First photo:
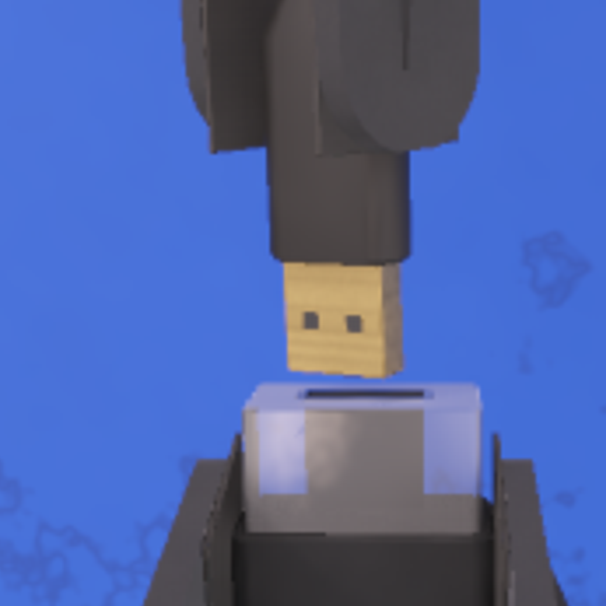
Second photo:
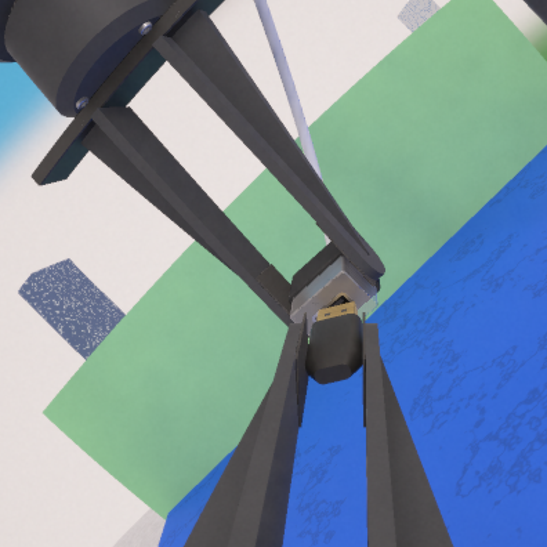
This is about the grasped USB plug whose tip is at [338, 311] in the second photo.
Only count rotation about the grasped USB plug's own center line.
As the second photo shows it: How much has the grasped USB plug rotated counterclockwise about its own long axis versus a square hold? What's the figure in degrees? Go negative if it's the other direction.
15
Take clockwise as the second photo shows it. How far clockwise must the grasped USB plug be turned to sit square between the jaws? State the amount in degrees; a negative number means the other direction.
15
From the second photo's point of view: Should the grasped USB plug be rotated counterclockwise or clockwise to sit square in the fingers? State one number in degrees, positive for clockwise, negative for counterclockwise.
15
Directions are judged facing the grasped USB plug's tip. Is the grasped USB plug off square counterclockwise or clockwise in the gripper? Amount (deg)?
clockwise, 15 degrees
